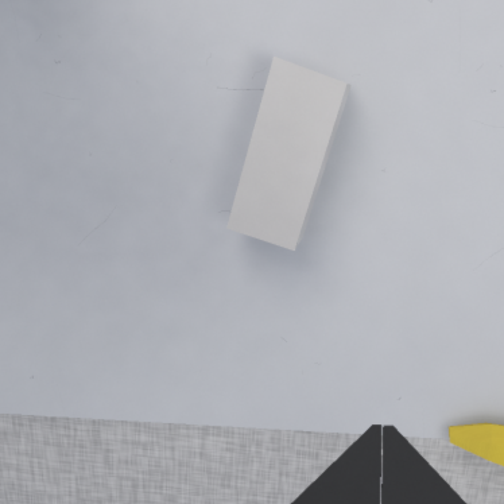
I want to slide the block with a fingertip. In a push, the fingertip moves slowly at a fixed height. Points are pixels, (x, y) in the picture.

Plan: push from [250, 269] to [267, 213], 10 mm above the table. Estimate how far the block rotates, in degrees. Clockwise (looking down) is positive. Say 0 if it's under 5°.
0
